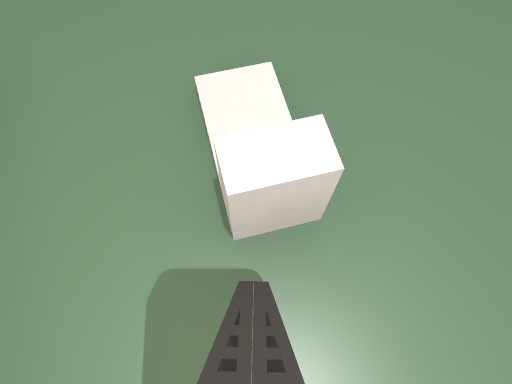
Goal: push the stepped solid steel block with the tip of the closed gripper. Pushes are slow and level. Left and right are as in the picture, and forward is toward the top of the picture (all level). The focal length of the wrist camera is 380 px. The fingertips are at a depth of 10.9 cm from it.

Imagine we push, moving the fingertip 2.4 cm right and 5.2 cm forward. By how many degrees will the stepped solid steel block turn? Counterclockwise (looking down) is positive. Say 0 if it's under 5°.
26
